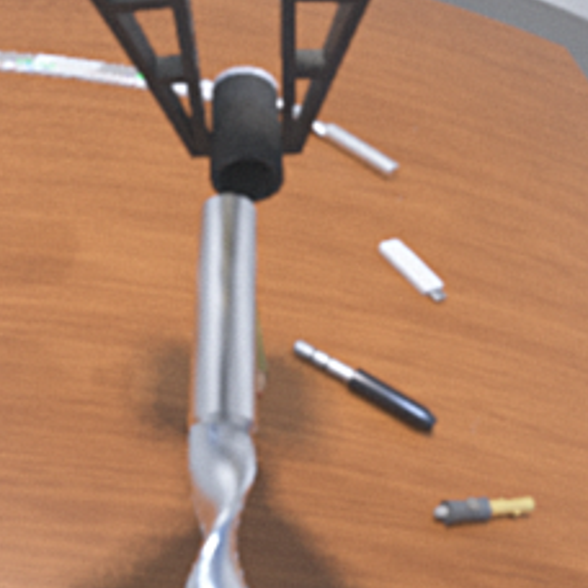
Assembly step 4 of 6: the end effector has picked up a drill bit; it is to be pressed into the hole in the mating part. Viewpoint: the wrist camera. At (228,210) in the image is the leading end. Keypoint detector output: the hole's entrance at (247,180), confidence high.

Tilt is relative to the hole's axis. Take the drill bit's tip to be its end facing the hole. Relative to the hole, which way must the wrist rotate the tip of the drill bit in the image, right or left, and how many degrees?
Left, 2 degrees

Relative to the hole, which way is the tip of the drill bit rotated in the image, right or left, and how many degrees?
Right, 2 degrees

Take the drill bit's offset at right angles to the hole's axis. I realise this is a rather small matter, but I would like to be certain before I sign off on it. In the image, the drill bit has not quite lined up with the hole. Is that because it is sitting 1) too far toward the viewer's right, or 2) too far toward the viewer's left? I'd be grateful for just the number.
2

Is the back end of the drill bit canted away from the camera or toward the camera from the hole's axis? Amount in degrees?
toward, 1°
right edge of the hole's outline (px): (276,180)
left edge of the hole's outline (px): (217,181)
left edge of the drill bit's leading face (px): (205,210)
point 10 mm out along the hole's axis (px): (248,211)
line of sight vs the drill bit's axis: 45°

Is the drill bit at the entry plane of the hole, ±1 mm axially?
no
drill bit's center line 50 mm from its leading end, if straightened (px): (231,411)
